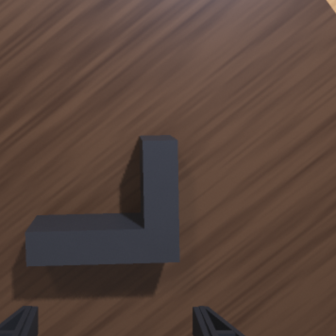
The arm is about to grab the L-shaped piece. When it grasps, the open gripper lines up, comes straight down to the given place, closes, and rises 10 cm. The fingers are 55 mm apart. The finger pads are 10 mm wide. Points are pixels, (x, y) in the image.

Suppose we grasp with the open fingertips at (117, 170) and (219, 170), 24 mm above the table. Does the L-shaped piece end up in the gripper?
Yes.
